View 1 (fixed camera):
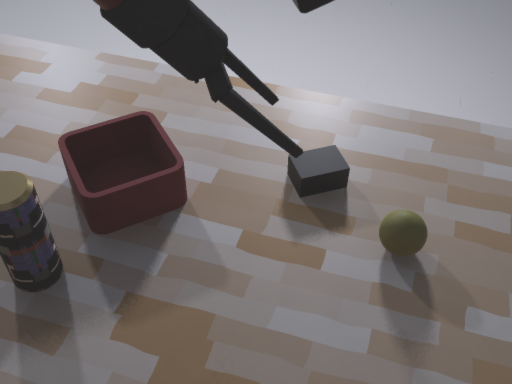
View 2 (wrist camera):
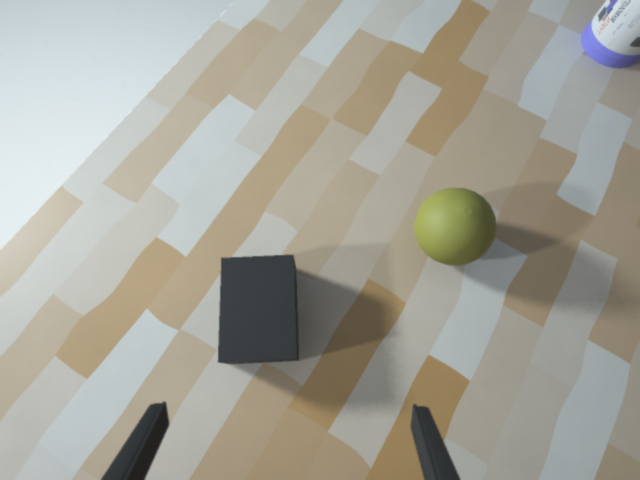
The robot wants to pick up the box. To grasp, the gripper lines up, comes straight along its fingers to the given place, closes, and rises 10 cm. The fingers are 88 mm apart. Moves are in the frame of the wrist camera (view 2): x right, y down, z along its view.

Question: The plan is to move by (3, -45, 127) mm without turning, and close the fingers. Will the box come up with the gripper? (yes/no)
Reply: no

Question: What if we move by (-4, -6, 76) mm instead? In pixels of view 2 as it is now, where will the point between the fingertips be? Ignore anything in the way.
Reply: (292, 342)

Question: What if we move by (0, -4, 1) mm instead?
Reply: (289, 400)
